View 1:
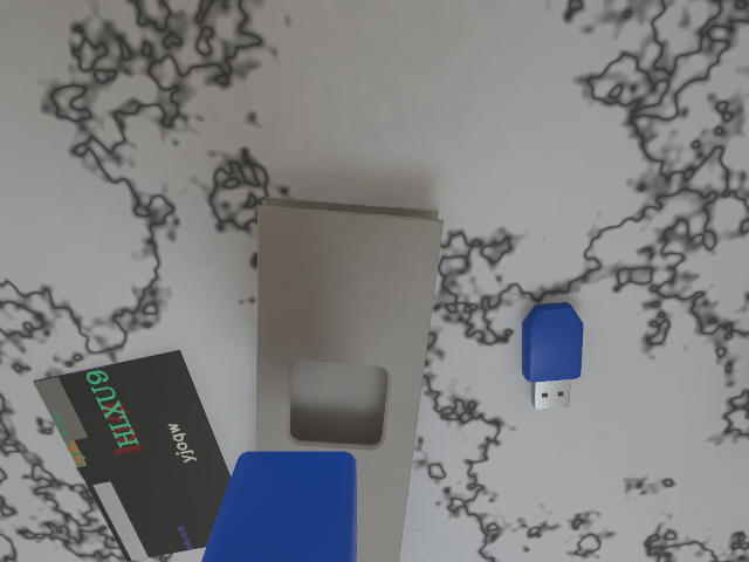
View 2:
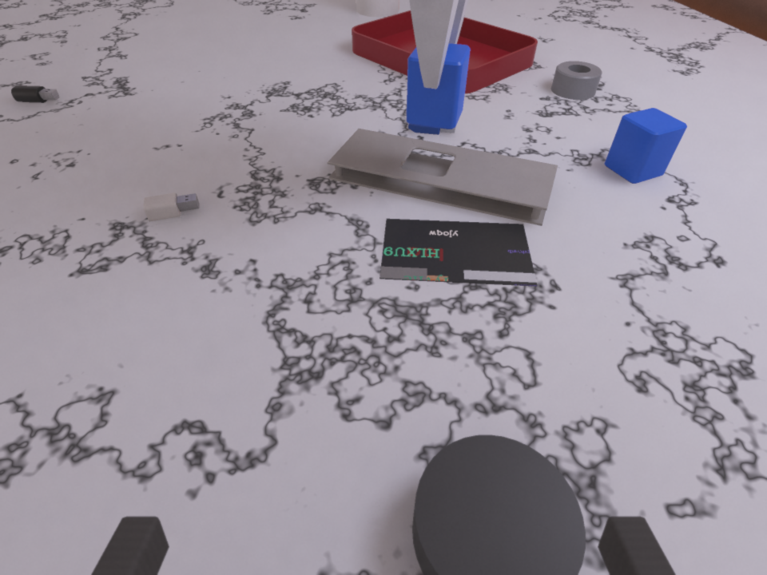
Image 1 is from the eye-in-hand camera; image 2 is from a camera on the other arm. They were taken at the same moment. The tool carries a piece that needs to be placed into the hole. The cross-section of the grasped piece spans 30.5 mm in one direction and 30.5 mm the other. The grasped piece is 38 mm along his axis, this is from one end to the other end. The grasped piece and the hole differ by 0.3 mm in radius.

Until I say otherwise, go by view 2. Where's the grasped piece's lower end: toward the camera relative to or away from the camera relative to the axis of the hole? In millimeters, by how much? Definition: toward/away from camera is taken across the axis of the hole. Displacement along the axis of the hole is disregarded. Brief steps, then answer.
View 2: leading end at [434, 116], hole at [428, 160]
View 1: leading end at [299, 495], hole at [337, 406]
Let g be the gap along the axis, d the offset away from view 2's camera, and s the offset to the right in view 2
s ≈ 2.1 mm
In view 2 it looks 26.5 mm out along the axis: 0.87 g + 0.5 d = 26.5
In view 1 it looks -7.8 mm across the axis (right is positive): 0.96 d + 0.29 s = -7.8
Solving: g = 35.5 mm, d = -8.8 mm
Answer: Toward, 8.8 mm
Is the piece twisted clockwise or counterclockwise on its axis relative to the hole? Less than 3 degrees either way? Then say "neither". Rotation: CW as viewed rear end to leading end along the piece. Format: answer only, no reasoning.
Counterclockwise
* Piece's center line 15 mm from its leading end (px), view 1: [291, 541]
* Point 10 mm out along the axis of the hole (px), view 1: [336, 424]
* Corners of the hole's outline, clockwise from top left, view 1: [291, 361], [389, 367], [381, 448], [289, 442]
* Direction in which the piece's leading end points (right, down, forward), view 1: [0.00, -0.35, 0.94]
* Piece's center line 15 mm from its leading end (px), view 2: [436, 92]
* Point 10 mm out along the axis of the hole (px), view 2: [429, 147]
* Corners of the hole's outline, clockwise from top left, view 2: [414, 146], [456, 154], [443, 176], [399, 167]
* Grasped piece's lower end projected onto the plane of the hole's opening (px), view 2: [430, 167]
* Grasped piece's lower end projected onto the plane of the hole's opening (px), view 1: [313, 415]
